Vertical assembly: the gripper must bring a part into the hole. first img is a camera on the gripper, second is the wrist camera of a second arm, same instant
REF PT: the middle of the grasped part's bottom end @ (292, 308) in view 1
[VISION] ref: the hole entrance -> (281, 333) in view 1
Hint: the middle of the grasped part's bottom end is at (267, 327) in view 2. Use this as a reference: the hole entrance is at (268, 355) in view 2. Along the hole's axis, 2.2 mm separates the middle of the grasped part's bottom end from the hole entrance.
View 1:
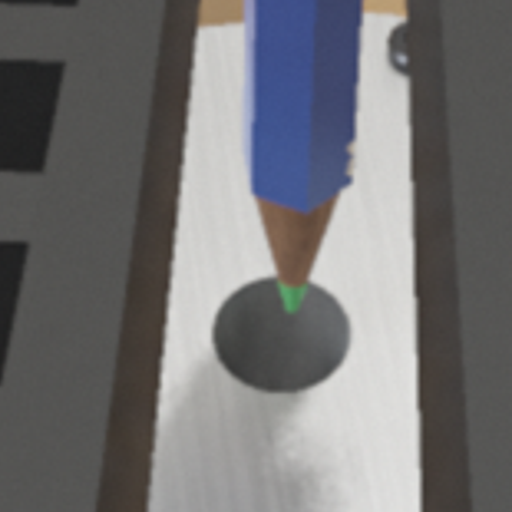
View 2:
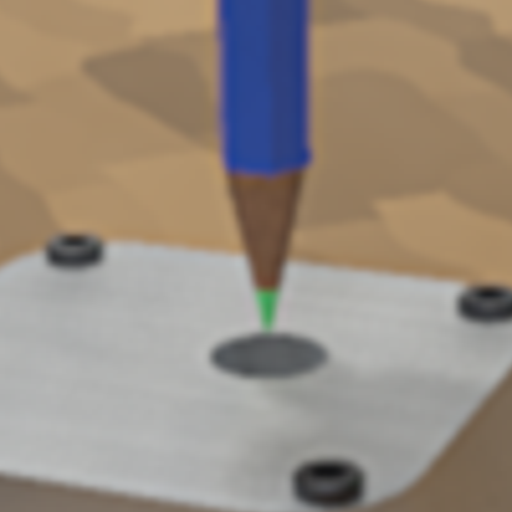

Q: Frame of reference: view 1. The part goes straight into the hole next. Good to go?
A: Yes. It's lined up and straight, so slide it straight in.
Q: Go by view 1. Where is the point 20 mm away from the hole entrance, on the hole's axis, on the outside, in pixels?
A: (288, 144)
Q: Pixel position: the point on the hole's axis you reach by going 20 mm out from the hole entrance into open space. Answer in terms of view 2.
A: (264, 132)
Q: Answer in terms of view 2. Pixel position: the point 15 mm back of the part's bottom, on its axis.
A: (264, 160)
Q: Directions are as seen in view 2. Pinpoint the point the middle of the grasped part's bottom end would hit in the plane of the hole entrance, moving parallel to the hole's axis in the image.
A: (268, 351)
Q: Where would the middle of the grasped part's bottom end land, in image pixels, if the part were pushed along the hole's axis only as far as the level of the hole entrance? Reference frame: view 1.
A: (291, 327)
